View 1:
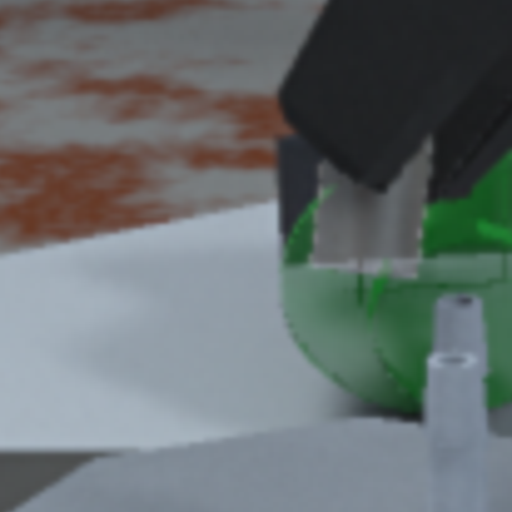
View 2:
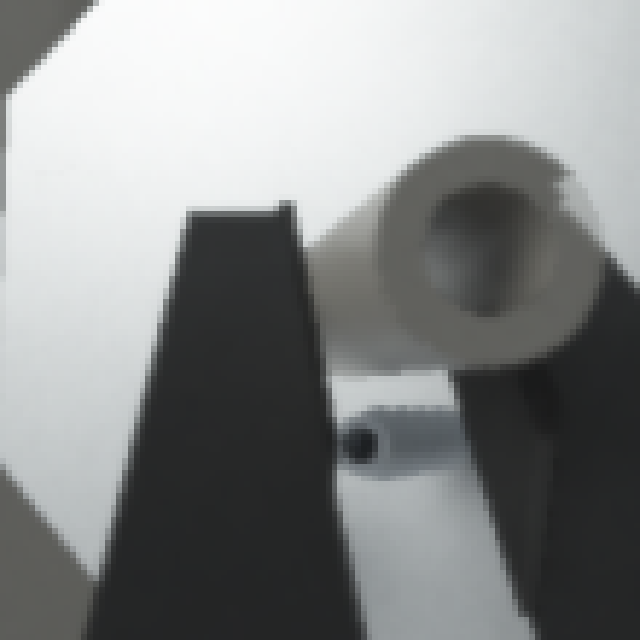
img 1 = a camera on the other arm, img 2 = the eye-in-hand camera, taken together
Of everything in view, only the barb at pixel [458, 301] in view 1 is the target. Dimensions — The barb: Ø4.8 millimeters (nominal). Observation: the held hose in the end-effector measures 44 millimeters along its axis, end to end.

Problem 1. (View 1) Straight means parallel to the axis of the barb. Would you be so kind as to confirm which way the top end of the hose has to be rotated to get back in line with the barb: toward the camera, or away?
Toward
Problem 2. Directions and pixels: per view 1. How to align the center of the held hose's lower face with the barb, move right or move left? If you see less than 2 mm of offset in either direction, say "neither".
Right
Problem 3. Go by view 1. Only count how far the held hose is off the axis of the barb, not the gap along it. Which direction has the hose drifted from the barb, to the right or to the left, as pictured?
It has drifted to the left.
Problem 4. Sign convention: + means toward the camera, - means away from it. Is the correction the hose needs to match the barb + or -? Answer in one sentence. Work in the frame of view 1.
The correction is +.
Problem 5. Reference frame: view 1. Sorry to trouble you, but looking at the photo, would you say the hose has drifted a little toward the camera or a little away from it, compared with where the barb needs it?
away
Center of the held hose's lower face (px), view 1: (363, 273)
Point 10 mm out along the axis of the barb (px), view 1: (456, 183)
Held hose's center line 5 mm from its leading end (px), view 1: (370, 213)
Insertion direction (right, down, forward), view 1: [0.03, 0.92, 0.39]
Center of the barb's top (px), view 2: (360, 445)
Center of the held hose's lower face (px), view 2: (350, 305)
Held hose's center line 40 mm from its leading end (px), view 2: (470, 256)
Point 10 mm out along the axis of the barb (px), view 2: (320, 448)
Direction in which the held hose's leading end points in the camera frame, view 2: [0.00, 0.14, 0.99]
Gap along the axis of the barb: 1.6 mm
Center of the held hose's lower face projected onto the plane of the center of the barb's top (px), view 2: (356, 306)
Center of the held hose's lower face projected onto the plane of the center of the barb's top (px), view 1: (364, 291)
